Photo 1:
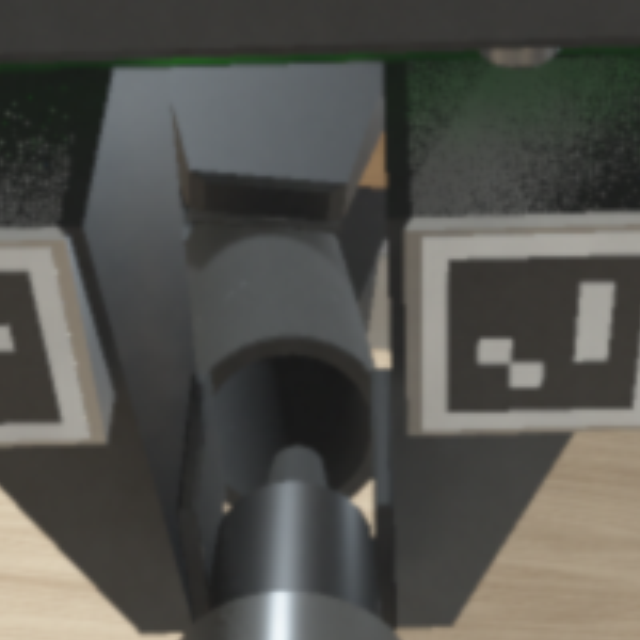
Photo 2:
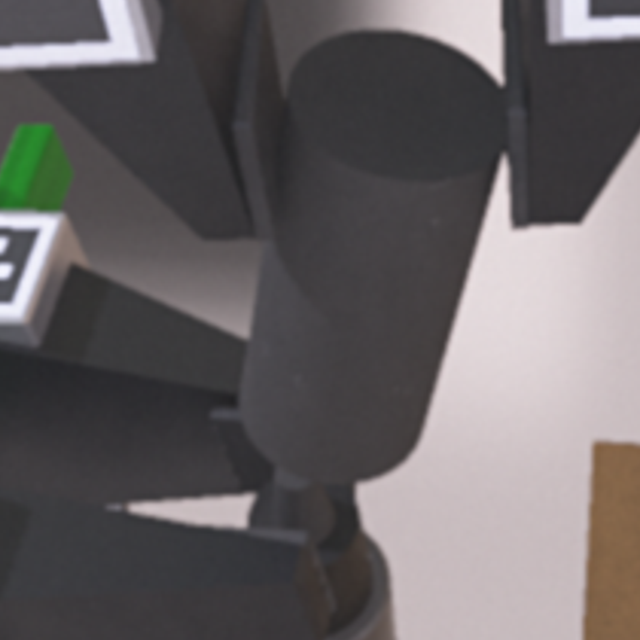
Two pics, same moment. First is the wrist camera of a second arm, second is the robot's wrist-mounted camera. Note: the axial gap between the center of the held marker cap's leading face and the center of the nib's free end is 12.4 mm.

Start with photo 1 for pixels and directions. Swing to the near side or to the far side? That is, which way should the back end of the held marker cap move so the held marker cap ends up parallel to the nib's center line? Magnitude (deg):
Near side, 12 deg
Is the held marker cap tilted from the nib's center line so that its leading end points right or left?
Right
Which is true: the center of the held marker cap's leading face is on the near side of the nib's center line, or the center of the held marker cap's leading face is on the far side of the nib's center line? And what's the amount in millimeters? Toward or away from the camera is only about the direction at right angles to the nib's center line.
Far side, 5.3 mm
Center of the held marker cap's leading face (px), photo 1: (288, 432)
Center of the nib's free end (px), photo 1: (297, 466)
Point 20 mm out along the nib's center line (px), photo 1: (301, 346)
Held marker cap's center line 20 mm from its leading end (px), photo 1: (275, 355)
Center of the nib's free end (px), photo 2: (295, 471)
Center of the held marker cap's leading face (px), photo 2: (333, 408)
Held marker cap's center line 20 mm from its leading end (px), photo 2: (359, 289)
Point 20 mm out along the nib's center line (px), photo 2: (277, 375)
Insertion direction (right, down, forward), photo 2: [0.03, 0.66, 0.75]
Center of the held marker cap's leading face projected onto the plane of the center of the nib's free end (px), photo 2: (340, 466)
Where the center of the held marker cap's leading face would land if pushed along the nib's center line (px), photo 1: (285, 510)
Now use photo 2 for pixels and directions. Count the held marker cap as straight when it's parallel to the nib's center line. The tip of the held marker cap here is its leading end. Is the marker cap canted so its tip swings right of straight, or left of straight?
Left
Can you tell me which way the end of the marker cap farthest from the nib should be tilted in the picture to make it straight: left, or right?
Left
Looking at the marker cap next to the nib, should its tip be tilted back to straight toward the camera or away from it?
Its tip should be tilted back away from the camera.
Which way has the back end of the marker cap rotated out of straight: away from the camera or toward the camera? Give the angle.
Away from the camera, 3°
